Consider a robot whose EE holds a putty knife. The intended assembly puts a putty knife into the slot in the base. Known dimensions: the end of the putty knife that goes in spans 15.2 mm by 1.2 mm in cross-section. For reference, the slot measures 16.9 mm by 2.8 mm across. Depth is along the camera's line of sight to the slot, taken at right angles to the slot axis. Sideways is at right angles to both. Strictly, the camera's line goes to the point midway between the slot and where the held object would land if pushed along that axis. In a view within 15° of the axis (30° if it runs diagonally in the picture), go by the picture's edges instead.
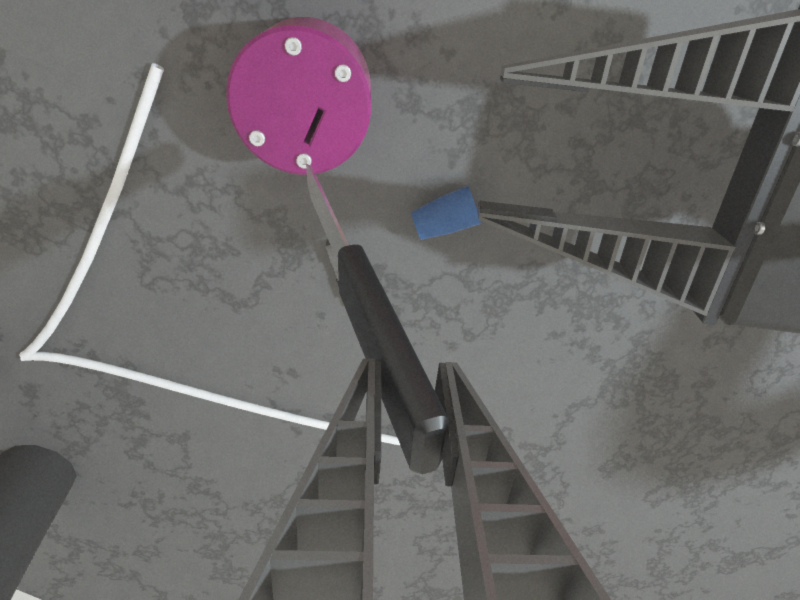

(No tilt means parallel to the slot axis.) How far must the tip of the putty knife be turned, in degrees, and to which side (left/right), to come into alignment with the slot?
19 degrees, right
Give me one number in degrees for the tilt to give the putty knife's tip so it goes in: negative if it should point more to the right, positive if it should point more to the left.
-19°
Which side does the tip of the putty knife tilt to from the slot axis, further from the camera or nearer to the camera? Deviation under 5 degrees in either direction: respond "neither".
neither
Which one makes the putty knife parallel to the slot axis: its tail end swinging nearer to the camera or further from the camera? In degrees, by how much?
3 degrees nearer
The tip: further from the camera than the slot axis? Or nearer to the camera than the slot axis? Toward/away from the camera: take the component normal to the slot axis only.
Further
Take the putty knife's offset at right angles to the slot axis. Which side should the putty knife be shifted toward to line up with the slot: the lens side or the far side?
the lens side
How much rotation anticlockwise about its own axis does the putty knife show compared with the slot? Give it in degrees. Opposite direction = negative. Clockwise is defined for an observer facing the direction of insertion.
27
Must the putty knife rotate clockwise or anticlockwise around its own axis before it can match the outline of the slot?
Clockwise
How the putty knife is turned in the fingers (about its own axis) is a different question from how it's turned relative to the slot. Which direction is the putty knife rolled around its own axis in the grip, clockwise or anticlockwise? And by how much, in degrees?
2 degrees anticlockwise
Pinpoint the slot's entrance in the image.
x=313, y=127
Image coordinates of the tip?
x=307, y=174
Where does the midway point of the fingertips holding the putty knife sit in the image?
x=408, y=375
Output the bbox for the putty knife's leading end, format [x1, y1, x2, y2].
[306, 163, 308, 184]
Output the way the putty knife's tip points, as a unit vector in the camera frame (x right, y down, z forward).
[-0.33, -0.63, 0.71]
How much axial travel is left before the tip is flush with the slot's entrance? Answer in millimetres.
25.7 mm
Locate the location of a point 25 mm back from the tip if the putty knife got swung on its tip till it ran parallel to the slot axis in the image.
x=301, y=195
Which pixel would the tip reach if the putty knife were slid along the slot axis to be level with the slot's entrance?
x=312, y=155
